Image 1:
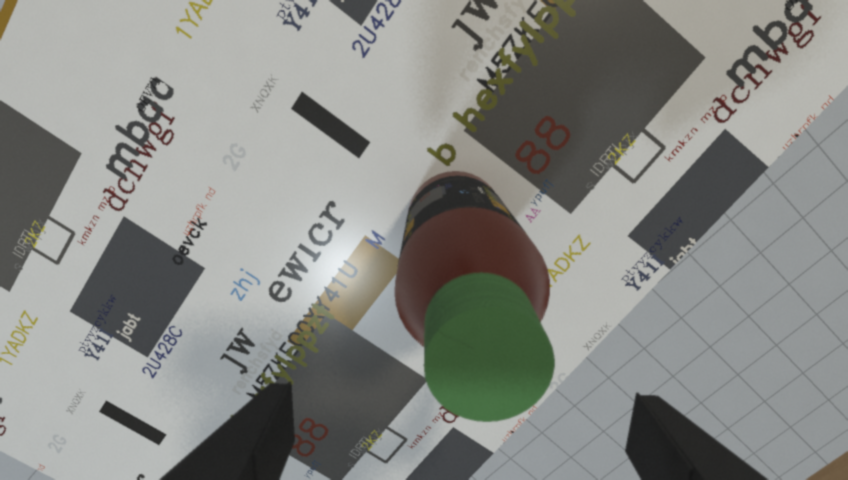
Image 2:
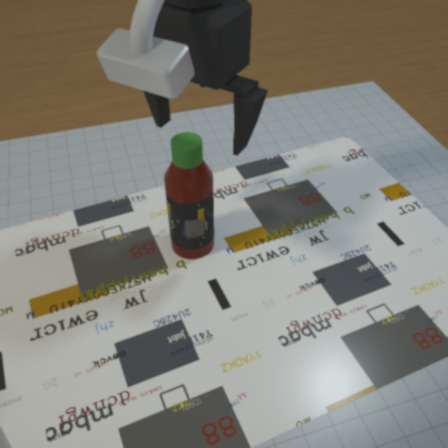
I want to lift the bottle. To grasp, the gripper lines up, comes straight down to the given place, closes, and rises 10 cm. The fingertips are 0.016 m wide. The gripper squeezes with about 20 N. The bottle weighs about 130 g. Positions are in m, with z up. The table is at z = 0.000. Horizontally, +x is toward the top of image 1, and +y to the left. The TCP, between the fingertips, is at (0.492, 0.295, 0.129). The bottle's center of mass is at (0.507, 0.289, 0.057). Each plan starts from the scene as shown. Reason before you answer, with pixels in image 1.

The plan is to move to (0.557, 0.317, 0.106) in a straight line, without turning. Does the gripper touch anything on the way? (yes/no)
Path of the gripper's tip: (461, 417) to (366, 121)
Height above the table: 0.129 m to 0.106 m
Nothing is in the way.
Answer: no

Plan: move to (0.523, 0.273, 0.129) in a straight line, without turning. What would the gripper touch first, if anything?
Path of the gripper's tip: (461, 417) to (569, 291)
Height above the table: 0.129 m to 0.129 m
Nothing is in the way.
Answer: Nothing

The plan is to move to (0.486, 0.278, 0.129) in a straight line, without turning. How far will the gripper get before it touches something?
Path of the gripper's tip: (461, 417) to (533, 440)
Height above the table: 0.129 m to 0.129 m
Nothing is in the way.
Answer: All the way

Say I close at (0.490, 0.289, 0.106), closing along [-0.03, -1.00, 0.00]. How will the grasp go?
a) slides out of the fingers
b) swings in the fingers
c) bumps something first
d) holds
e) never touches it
Open fingertips: (336, 365) and (614, 374)
Their height above the table: 0.106 m
Way in: clear.
The fingers overlap it by 0.025 m from their tips.
They meet a corner or a slope.
That's too steep for friction to hold.
Answer: a

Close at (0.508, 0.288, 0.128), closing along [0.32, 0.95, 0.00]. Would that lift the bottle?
Open fingertips: (324, 301) and (649, 403)
Their height above the table: 0.128 m
Way in: clear.
The fingers overlap it by 0.004 m from their tips.
Width at the pads: 0.027 m
Once gripped, the pads press on it head-on.
Weight: about 130 g
Center of mass: (463, 255), 0.001 m horizontally from the middle of where it's gripped
The pads can hold that.
Answer: Yes.
